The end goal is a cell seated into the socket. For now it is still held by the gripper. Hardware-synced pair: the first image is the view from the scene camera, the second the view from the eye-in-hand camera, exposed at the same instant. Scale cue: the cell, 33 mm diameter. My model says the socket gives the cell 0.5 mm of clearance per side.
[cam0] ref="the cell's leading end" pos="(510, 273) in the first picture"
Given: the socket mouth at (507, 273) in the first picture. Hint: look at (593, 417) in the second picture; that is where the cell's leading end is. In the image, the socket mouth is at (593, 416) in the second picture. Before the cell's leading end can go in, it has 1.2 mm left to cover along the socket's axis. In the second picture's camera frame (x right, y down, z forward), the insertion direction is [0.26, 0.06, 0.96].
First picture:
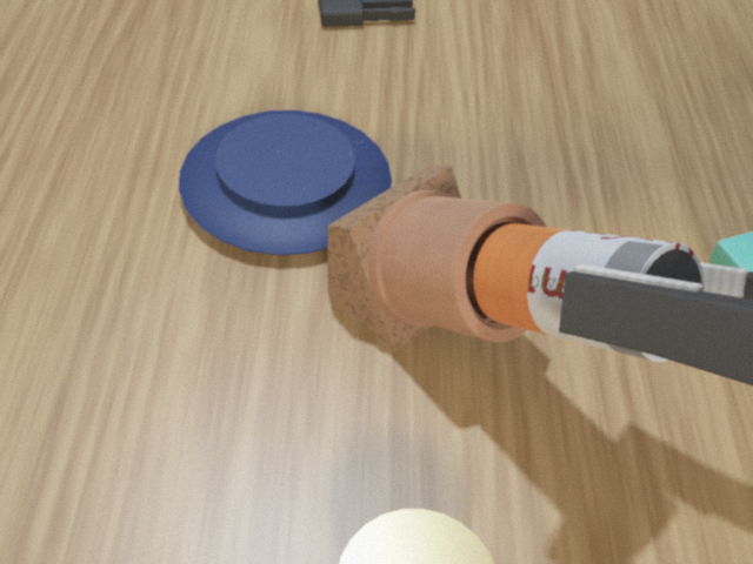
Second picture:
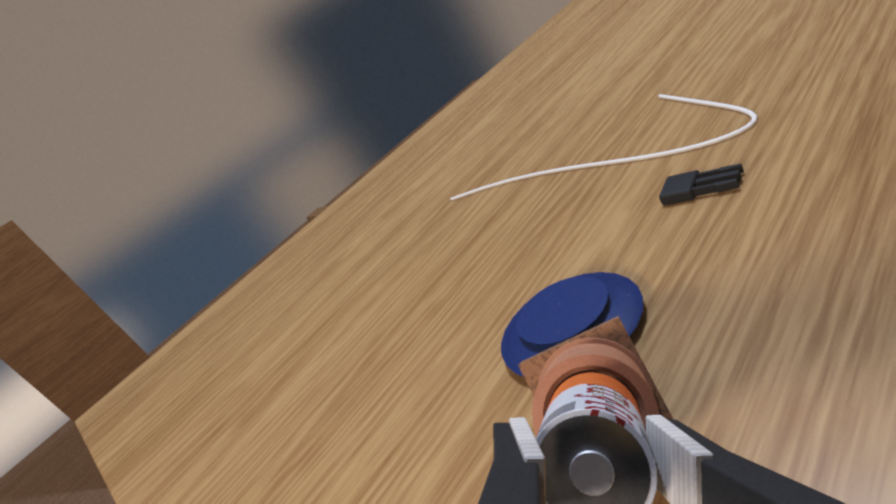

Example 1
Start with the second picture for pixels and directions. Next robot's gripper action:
It's lined up and straight, so slide it straight in.
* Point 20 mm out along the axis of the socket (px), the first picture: (553, 281)
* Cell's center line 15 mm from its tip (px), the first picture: (544, 279)
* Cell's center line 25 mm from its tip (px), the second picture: (593, 435)
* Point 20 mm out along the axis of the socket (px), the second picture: (593, 430)
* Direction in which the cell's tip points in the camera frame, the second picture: [0.26, 0.06, 0.96]
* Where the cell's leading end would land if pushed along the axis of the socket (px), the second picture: (593, 416)
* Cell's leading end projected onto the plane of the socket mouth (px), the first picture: (507, 273)

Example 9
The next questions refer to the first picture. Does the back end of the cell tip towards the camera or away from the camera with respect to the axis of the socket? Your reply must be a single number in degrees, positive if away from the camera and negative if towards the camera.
0
